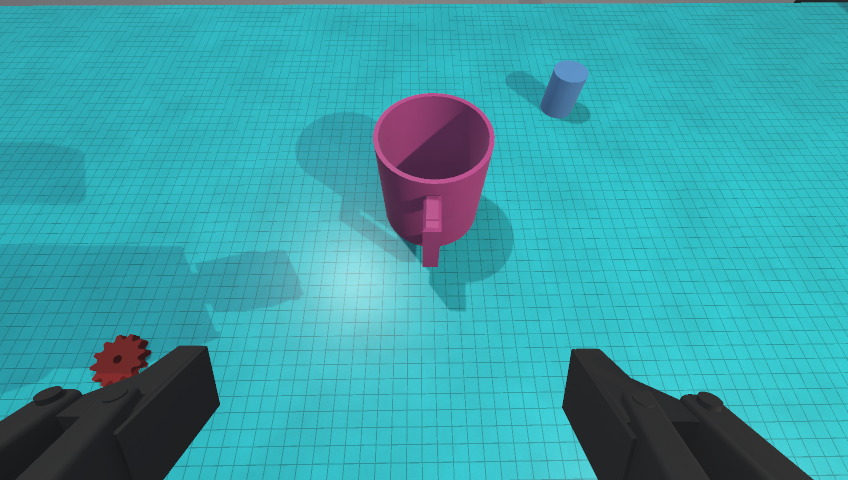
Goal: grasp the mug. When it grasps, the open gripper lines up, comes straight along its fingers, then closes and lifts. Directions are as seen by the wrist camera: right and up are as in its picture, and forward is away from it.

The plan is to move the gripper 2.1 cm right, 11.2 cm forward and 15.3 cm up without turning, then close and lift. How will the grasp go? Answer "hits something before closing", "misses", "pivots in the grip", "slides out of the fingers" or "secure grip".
misses

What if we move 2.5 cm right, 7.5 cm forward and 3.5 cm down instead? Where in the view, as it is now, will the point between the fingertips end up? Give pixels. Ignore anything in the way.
(451, 385)

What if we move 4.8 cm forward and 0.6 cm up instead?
(401, 320)
